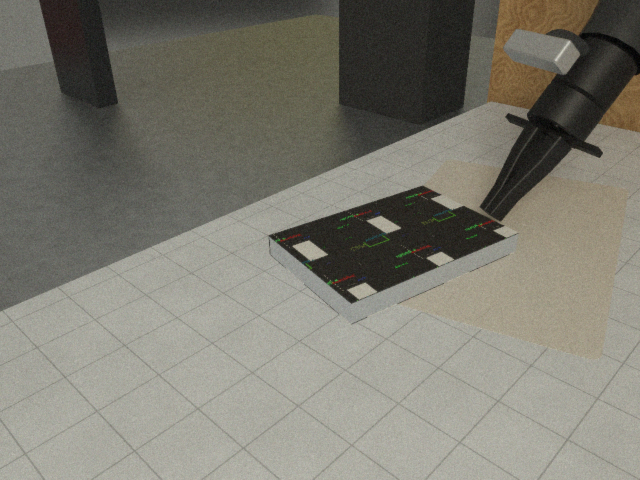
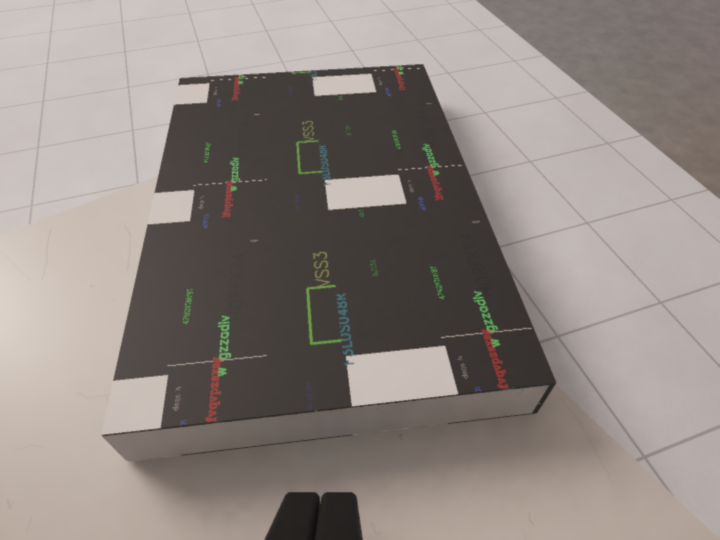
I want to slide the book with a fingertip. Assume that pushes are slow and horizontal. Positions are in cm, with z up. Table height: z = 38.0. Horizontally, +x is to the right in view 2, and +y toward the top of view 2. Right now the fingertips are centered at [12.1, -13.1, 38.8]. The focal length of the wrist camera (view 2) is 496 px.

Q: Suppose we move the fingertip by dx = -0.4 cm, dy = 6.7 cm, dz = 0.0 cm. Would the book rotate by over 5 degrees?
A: No

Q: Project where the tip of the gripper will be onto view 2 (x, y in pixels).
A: [317, 320]

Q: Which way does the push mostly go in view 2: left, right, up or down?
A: up

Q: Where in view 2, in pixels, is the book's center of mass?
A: [317, 207]

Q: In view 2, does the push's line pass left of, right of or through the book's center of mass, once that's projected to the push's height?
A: Through it

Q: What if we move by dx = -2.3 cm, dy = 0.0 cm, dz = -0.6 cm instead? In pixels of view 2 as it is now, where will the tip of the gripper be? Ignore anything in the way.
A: [236, 535]

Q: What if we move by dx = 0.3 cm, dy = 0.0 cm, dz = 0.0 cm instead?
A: [330, 530]
